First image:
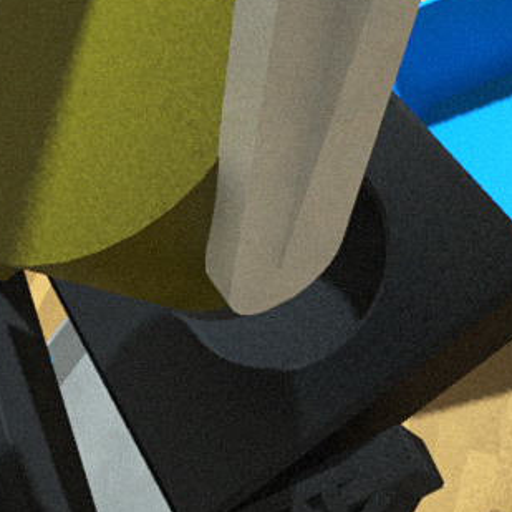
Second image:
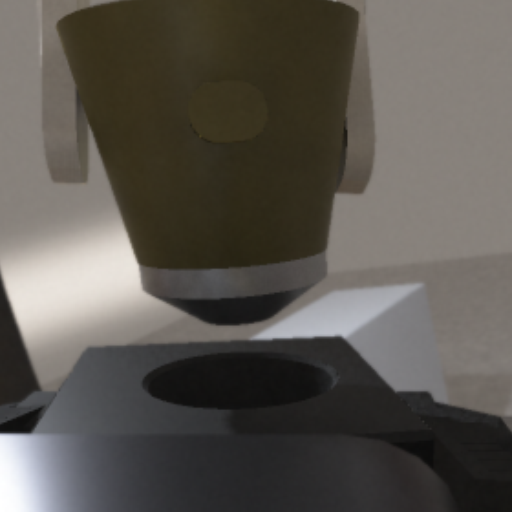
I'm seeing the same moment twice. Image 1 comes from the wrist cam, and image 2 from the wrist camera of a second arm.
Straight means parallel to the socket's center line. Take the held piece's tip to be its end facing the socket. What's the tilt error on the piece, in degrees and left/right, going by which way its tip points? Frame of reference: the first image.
3° right

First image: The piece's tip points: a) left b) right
b

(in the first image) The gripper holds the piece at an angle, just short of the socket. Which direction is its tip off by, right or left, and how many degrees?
Right, 3 degrees

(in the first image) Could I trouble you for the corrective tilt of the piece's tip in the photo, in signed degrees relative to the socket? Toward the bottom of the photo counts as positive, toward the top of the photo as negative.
-2°

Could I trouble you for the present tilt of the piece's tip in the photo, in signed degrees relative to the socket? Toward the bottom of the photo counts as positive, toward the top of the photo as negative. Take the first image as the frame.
+2°

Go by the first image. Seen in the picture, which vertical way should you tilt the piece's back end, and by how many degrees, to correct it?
Down, 2°
